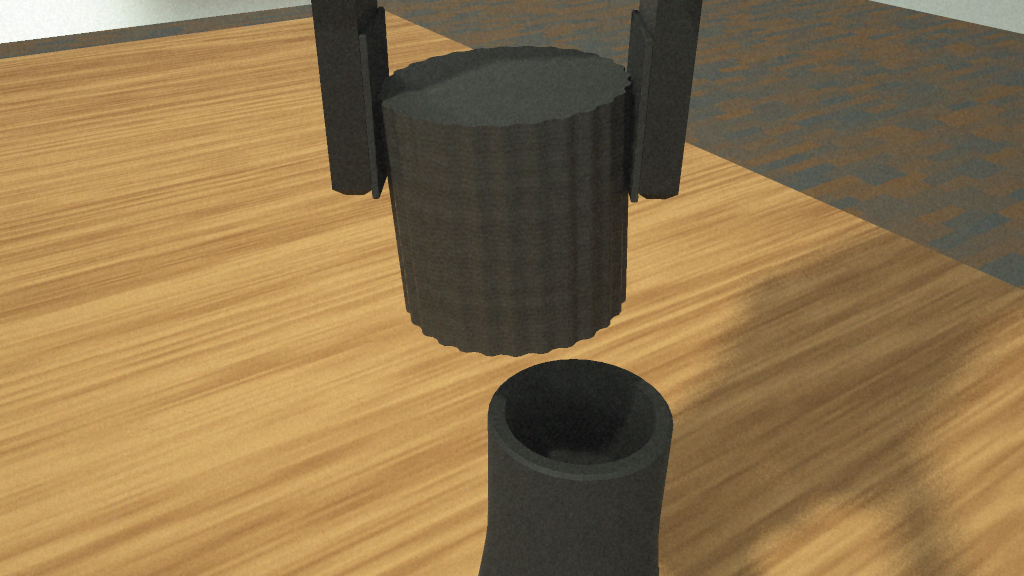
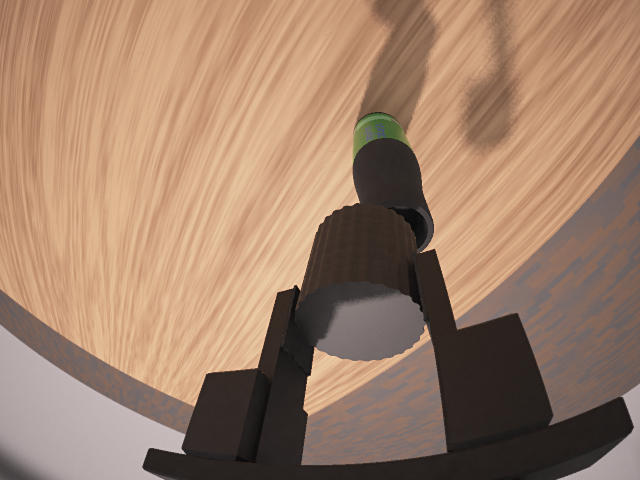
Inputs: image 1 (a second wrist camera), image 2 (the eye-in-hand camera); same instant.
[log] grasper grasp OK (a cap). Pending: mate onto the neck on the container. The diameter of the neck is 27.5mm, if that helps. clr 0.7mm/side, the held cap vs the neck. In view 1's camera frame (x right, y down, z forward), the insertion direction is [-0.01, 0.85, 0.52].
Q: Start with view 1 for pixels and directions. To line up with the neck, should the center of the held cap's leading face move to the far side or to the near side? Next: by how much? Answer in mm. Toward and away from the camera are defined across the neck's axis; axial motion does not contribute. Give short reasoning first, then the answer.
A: View 1: leading end at (515, 291), neck at (580, 411)
View 2: leading end at (365, 246), neck at (398, 232)
Let g be the gap along the axis, d the offset away from view 1's camera, and s the offset to the right in view 1
s ≈ -10.3 mm
In view 1 it looks 16.8 mm out along the axis: 0.77 g + 0.64 d + 0.03 s = 16.8
In view 2 it looks 2.5 mm out along the axis: 0.58 g - 0.81 d - 0.08 s = 2.5
Solving: g = 15.0 mm, d = 8.7 mm
=> near side, 8.7 mm

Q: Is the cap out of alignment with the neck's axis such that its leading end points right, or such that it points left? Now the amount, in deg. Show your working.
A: Leading end at (515, 291)
30 mm back along its center line: (504, 94)
If it were straight, that would be at (518, 94)
The difference has a component of 14.0 px left
At about 7.71 px/mm, that's 14.0 / 7.71 = 1.8 mm
Its rear end leans asin(1.8 / 30) = 3° that way, so its leading end points right
=> right, 3°
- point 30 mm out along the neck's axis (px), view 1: (592, 231)
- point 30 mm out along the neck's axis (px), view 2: (407, 291)
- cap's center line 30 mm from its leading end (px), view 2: (359, 322)
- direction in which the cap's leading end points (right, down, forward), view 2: [0.15, -0.61, 0.78]
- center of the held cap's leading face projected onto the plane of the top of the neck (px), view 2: (364, 221)
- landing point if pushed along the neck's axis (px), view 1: (514, 373)

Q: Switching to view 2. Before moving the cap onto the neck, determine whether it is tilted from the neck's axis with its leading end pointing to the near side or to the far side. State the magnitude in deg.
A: near side, 1°
